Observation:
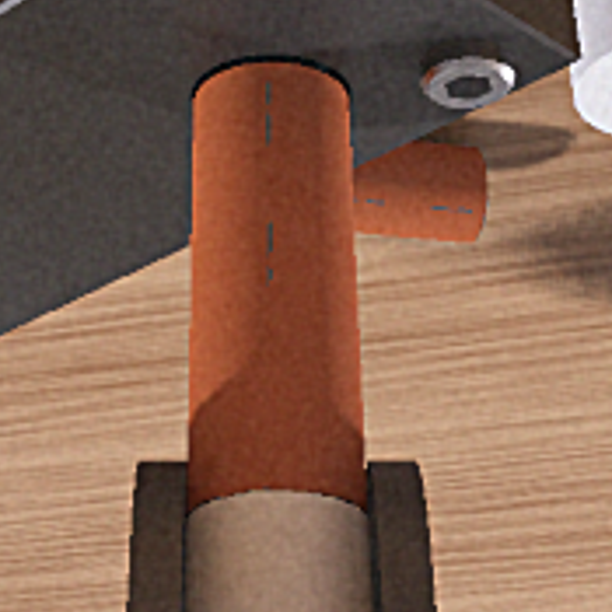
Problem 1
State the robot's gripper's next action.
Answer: It's lined up and straight, so slide it straight in.
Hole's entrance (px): (271, 97)
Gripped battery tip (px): (271, 98)
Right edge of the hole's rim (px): (352, 96)
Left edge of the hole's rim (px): (191, 98)
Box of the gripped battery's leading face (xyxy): [197, 59, 344, 136]
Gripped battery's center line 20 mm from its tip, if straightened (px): (275, 391)
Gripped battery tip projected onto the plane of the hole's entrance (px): (270, 96)
